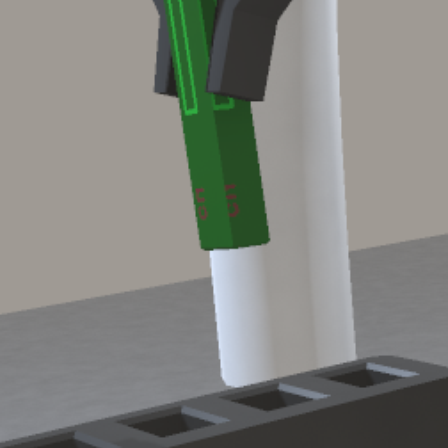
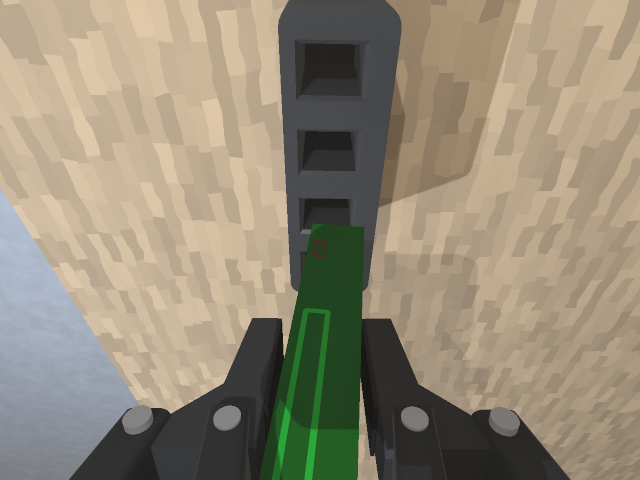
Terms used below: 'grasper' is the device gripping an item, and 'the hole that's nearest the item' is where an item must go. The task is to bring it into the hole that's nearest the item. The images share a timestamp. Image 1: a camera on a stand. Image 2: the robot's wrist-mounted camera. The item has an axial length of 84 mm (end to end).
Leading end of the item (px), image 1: (235, 247)
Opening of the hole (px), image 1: (273, 396)
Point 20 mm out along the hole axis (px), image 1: (267, 327)
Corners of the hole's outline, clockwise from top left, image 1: (224, 397), (277, 384), (323, 396), (269, 409)
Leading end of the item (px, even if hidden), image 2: (337, 237)
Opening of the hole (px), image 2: (329, 153)
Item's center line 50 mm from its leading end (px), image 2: (322, 369)
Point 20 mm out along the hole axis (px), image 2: (330, 177)
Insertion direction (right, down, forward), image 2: [0.00, -0.62, 0.78]
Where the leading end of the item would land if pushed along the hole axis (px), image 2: (334, 173)
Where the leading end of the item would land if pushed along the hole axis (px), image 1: (250, 404)
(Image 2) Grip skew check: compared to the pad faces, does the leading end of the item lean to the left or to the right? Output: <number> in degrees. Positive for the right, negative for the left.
+6
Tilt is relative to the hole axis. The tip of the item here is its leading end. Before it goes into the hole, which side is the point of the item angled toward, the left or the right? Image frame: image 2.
It's angled toward the right.
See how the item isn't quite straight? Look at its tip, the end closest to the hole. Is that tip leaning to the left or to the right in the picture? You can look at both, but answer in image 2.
Right
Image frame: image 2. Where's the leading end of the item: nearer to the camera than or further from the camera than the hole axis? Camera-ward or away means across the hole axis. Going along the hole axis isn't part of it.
Further
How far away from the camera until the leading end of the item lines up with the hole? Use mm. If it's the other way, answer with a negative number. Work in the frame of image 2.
-9
